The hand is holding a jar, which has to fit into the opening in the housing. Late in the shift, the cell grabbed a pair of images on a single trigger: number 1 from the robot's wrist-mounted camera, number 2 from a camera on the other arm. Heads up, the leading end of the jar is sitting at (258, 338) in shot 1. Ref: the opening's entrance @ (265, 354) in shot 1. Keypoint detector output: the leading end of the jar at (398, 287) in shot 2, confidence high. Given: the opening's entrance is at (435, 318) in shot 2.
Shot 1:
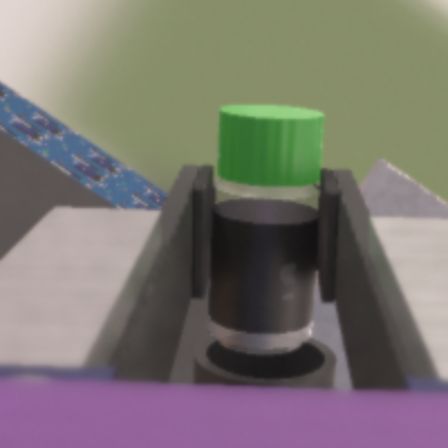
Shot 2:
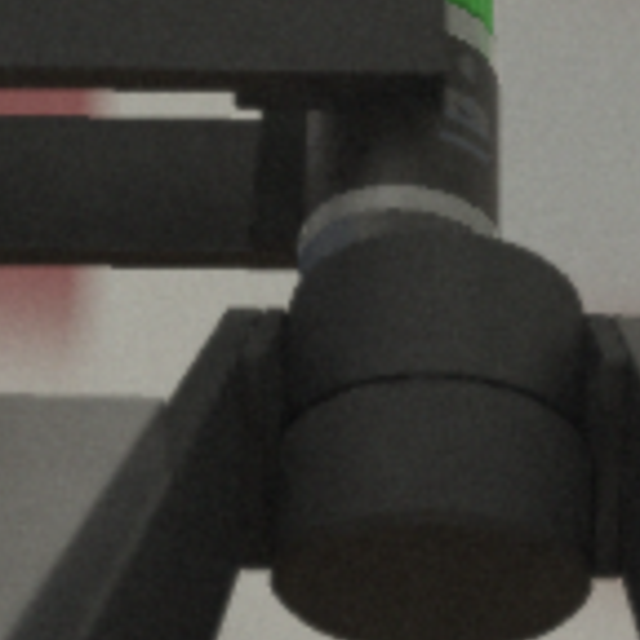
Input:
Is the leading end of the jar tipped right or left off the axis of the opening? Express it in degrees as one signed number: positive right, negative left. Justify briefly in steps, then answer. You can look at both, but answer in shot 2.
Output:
Leading end at (398, 287)
20 mm back along its center line: (403, 131)
If it were straight, that would be at (403, 132)
The difference has a component of 0.4 px left
At about 9.59 px/mm, that's 0.4 / 9.59 = 0.0 mm
Its rear end leans asin(0.0 / 20) = 0° that way
Answer: 0
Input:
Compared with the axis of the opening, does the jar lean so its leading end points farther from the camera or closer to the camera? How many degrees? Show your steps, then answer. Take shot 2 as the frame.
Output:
Leading end at (398, 287)
20 mm back along its center line: (403, 131)
If it were straight, that would be at (403, 132)
The difference has a component of 0.4 px closer to the camera
At about 6.27 px/mm, that's 0.4 / 6.27 = 0.1 mm
Its rear end leans asin(0.1 / 20) = 0° that way
Answer: 0 deg
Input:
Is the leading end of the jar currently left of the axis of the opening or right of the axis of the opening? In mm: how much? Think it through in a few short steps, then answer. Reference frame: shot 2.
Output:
Leading end at (398, 287), opening at (435, 318)
Gap along the axis ≈ 4.8 mm
Pushed straight in, it lands at (397, 326)
Its miss has a component of 38.5 px left
Scale that way ≈ 10.39 px/mm
Offset = 38.5 / 10.39 = 3.7 mm
Answer: 3.7 mm left
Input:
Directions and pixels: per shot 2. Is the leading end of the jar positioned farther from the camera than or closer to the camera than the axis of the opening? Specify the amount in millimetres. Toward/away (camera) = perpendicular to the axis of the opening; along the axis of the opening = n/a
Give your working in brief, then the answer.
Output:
Shot 2: leading end at (398, 287), opening at (435, 318)
Shot 1: leading end at (258, 338), opening at (265, 354)
Let g be the gap along the axis, d the offset away from shot 2's camera, and s the offset to the right in shot 2
s ≈ -3.7 mm
In shot 2 it looks 3.1 mm out along the axis: 0.82 g - 0.57 d - 0.01 s = 3.1
In shot 1 it looks -1.4 mm across the axis (right is positive): -1.0 d - 0.02 s = -1.4
Solving: g = 4.8 mm, d = 1.5 mm
Answer: 1.5 mm farther
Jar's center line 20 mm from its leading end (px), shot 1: (264, 238)
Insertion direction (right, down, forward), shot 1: [-0.05, 0.97, 0.24]
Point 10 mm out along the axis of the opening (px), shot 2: (437, 236)
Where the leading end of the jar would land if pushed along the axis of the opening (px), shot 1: (257, 361)
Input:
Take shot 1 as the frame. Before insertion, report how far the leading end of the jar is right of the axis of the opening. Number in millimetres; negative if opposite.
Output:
-1.5
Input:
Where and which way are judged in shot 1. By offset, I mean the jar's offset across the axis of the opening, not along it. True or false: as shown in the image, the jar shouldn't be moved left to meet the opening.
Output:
True
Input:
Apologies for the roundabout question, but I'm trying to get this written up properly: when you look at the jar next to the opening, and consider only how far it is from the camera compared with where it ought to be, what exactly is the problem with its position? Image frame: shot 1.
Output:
It's too close to the camera
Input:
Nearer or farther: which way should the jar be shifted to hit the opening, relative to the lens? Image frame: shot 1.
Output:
Farther
